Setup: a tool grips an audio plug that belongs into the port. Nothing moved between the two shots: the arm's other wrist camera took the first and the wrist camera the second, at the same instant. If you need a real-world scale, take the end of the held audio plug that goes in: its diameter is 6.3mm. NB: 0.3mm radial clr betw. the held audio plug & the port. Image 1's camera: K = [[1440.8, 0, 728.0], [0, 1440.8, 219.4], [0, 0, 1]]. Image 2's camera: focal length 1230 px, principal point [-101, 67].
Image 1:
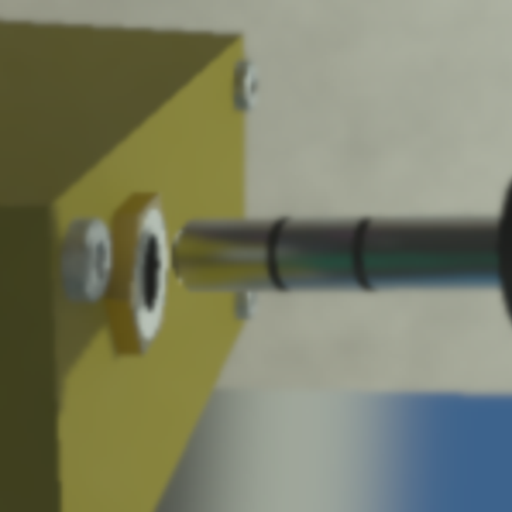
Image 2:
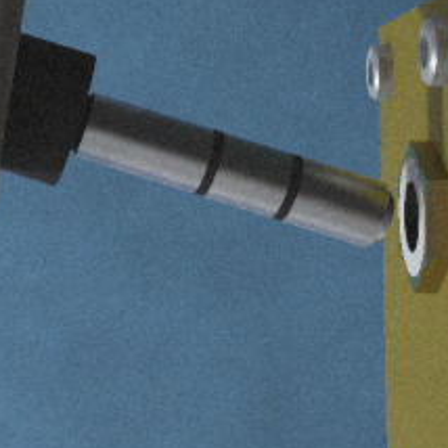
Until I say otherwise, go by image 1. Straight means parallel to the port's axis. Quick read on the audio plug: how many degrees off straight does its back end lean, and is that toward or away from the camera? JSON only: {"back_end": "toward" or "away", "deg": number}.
{"back_end": "toward", "deg": 19}

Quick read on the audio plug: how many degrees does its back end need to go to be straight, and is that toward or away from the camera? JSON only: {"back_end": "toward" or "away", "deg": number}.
{"back_end": "away", "deg": 19}

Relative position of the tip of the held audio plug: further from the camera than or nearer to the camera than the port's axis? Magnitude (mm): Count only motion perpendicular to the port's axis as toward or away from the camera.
nearer, 0.4 mm

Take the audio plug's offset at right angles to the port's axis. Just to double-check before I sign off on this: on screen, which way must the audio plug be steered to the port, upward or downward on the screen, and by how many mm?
Downward, 1.6 mm

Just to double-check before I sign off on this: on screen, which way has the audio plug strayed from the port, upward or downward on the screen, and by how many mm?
Upward, 1.6 mm

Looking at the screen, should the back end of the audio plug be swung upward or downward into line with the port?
downward

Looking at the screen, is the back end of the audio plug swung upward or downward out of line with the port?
upward

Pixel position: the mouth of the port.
[151, 273]

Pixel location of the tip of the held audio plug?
[184, 255]

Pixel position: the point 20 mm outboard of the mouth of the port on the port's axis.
[390, 280]

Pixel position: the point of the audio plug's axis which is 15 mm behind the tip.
[350, 253]

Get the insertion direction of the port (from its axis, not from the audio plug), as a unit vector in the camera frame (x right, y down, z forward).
[-0.98, -0.04, -0.17]

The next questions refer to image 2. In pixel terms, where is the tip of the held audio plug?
[384, 217]

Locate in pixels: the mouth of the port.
[411, 216]

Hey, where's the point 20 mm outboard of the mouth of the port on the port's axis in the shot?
[193, 213]

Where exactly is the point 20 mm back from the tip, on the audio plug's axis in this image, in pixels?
[176, 152]

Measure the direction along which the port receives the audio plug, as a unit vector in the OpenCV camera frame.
[0.98, -0.01, -0.19]

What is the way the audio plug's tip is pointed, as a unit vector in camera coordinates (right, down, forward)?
[0.95, 0.30, -0.07]

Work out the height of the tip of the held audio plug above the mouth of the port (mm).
2.8 mm

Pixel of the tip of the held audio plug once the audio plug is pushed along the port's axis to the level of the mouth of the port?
[415, 218]

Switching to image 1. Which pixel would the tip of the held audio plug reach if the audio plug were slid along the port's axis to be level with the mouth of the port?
[151, 254]

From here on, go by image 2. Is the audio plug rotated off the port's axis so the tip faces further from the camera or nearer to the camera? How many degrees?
further, 9°

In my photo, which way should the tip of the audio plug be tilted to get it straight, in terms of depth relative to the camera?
Toward the camera
